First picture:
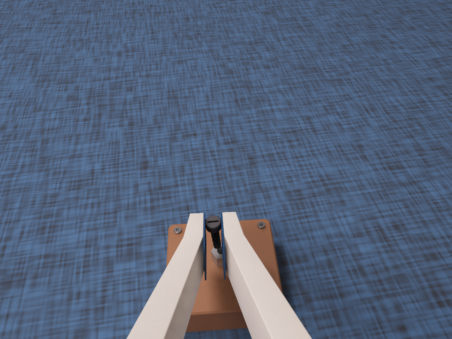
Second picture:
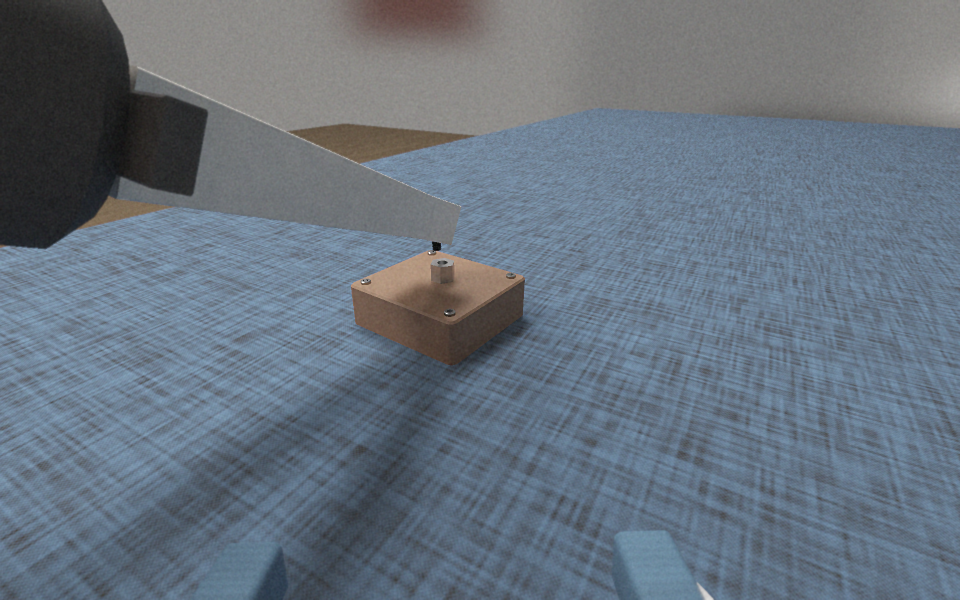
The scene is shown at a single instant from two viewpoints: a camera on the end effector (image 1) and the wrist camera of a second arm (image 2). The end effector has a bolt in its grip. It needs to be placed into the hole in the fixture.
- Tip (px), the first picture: (217, 245)
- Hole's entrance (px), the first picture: (221, 250)
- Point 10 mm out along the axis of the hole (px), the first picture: (221, 238)
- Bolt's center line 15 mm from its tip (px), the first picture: (214, 228)
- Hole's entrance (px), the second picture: (442, 262)
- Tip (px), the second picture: (437, 249)
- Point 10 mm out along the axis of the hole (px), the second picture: (441, 240)
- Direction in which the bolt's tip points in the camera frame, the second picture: [0.06, 0.90, 0.44]
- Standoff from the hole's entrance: 6 mm
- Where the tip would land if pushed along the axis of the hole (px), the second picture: (437, 262)
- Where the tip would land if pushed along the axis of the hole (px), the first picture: (217, 252)
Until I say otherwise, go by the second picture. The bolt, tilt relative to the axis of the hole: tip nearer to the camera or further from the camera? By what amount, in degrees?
Unclear from this view: somewhere between 17° nearer and 10° further. I'd look again from closer, or from another side.
